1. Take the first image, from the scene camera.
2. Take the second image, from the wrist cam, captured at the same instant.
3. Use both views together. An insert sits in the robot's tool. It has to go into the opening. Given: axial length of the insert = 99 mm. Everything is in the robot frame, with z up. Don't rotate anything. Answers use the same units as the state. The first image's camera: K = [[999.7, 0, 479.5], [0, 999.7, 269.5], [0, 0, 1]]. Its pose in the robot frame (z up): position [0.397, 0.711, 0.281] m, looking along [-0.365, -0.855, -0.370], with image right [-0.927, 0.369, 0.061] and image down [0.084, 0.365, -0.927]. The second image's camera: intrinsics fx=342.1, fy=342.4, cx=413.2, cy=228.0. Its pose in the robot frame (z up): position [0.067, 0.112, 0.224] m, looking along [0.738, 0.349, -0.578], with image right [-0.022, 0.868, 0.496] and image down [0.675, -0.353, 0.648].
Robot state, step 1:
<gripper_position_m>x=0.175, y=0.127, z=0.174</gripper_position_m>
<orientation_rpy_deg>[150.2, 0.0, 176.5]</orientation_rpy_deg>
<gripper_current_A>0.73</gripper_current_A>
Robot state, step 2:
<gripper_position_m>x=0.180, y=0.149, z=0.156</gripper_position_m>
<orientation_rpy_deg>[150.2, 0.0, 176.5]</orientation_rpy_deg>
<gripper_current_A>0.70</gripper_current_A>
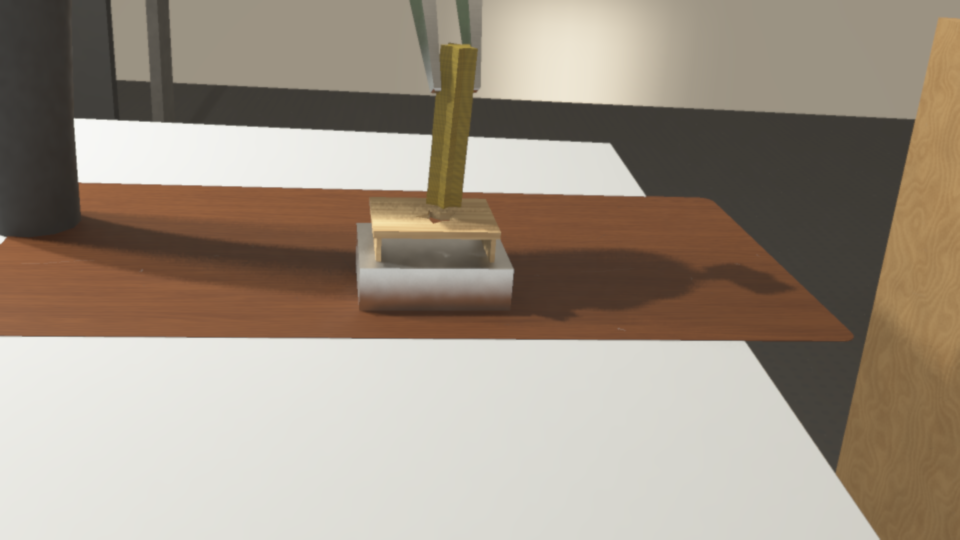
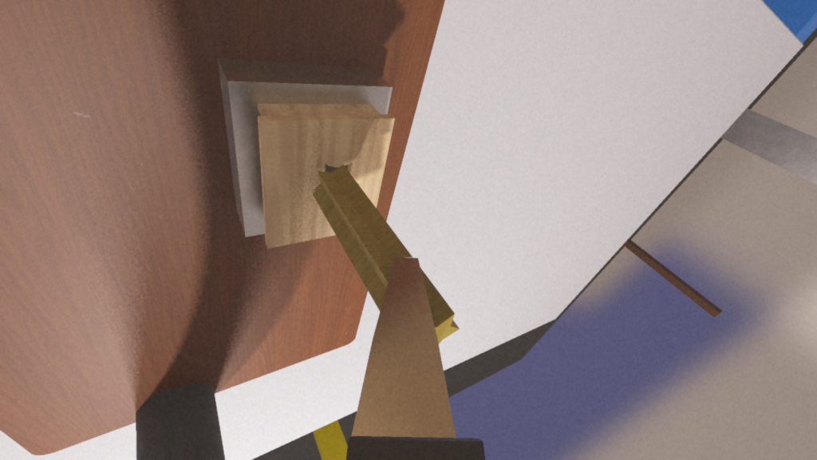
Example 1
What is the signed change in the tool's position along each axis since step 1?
x=0.005, y=0.022, z=-0.018
